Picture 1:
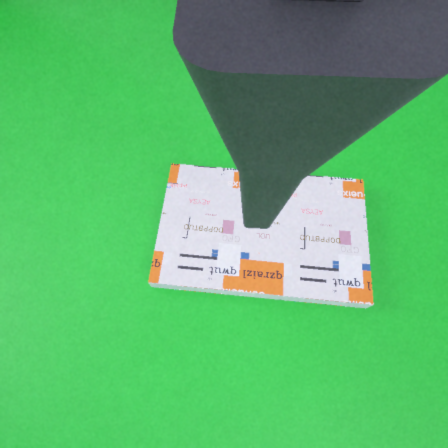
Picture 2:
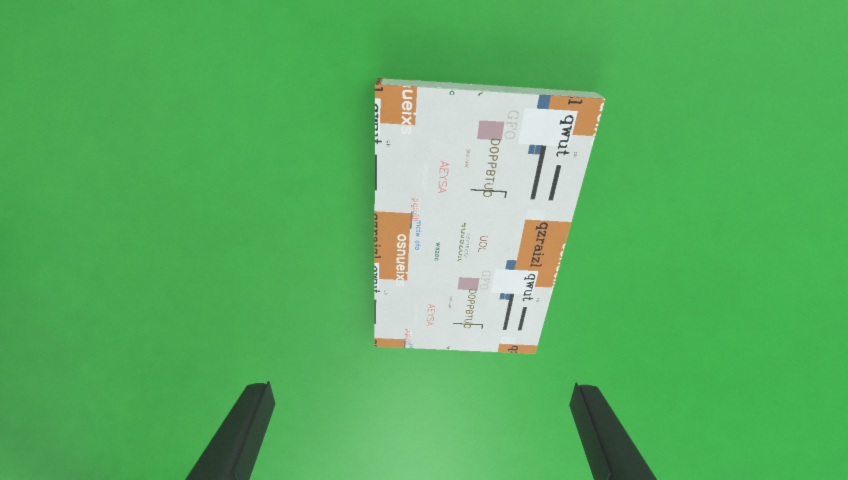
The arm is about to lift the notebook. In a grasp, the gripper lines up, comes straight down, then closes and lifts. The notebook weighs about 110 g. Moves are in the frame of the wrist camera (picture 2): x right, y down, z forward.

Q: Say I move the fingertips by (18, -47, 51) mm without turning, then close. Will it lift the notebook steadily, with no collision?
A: No.

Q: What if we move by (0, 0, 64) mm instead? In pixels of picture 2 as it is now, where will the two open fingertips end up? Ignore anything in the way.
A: (319, 345) and (525, 346)

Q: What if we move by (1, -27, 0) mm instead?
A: (276, 310) and (576, 311)
